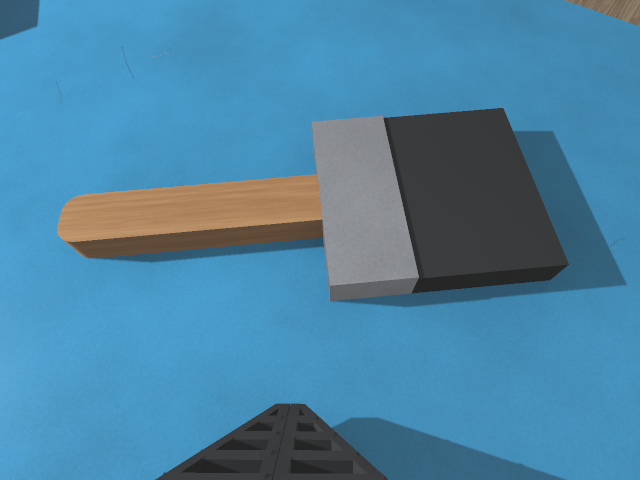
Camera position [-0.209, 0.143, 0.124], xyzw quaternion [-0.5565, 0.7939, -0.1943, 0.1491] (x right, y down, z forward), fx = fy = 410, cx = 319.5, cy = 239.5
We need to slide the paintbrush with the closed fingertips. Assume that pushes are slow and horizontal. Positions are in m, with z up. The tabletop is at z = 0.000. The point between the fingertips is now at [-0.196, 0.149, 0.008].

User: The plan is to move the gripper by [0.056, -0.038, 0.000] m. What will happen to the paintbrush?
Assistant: It slides along with almost no turn.

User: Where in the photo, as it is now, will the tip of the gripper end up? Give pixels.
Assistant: [348, 207]

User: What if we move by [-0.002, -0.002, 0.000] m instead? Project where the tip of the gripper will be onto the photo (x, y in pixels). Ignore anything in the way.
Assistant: [300, 422]
